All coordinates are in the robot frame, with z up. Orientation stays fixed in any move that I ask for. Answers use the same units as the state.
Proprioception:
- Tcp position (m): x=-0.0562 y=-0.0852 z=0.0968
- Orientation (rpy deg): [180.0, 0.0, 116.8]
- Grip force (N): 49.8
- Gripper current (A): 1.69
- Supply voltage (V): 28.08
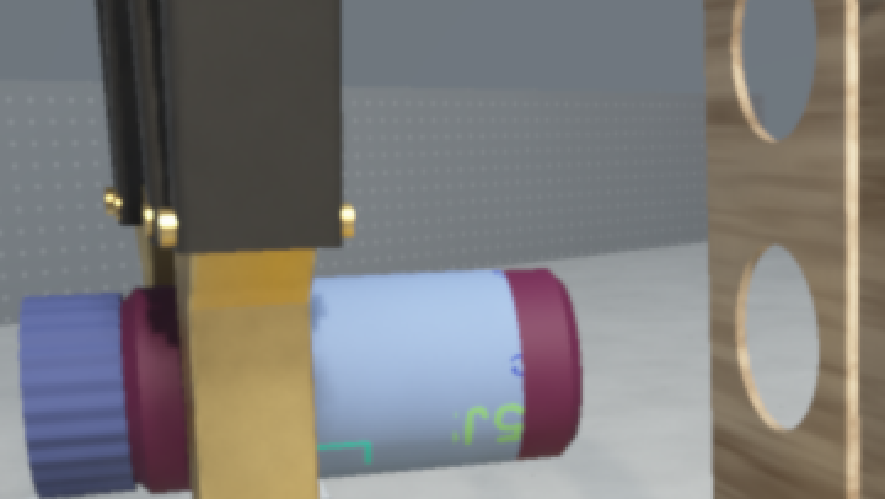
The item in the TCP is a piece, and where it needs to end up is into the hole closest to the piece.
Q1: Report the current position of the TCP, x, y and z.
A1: x=-0.0562 y=-0.0852 z=0.0968
